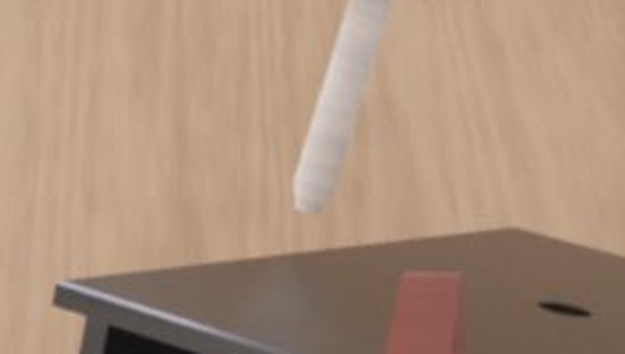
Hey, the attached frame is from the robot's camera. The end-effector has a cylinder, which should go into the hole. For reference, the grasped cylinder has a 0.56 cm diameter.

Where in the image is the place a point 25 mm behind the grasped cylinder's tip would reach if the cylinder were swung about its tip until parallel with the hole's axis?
(341, 29)
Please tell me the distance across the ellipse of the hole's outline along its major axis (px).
56 px
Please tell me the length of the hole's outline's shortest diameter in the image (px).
10 px
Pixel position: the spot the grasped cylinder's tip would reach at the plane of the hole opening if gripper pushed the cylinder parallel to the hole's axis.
(300, 240)
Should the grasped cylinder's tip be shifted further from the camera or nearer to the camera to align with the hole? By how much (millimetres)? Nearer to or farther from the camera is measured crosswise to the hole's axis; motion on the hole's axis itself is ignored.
Nearer, 13.6 mm
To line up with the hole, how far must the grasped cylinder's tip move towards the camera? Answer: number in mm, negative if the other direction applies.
13.6
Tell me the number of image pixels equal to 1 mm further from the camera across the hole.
1.6
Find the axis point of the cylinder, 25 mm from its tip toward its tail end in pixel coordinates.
(360, 33)
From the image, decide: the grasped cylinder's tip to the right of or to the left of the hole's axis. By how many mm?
Left, 35.9 mm
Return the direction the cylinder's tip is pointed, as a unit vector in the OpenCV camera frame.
[-0.29, 0.96, 0.00]
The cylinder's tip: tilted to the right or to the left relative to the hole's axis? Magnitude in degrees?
Left, 6°
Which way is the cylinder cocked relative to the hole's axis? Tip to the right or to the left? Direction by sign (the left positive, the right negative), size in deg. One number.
6
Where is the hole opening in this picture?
(564, 309)
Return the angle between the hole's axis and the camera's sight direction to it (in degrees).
79°
